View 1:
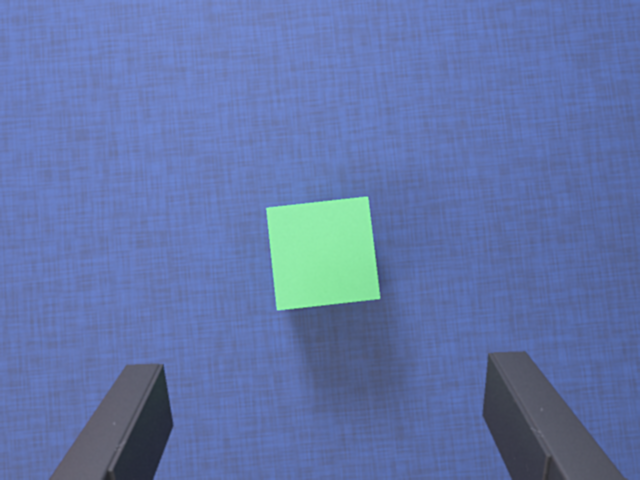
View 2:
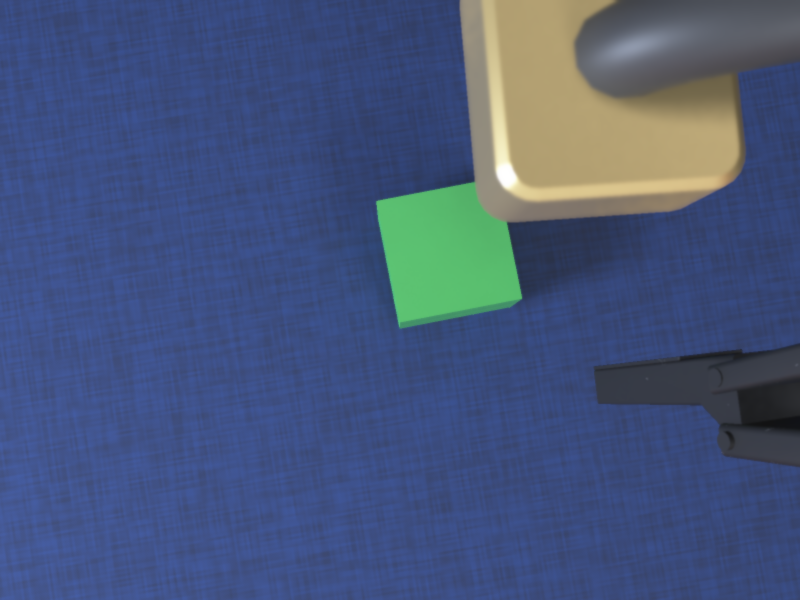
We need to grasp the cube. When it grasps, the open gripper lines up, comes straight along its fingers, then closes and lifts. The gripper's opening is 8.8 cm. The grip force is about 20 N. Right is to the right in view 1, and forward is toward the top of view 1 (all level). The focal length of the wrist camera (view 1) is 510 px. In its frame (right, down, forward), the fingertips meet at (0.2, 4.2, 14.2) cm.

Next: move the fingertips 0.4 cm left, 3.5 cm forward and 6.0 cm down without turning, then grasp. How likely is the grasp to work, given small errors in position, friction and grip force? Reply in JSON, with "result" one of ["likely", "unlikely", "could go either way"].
{"result": "could go either way"}

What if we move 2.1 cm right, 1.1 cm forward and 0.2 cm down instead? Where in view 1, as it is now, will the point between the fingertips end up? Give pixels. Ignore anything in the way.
(400, 347)

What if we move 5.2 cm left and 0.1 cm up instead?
(139, 389)

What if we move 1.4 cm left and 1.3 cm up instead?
(273, 400)

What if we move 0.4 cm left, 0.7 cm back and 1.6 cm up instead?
(311, 432)
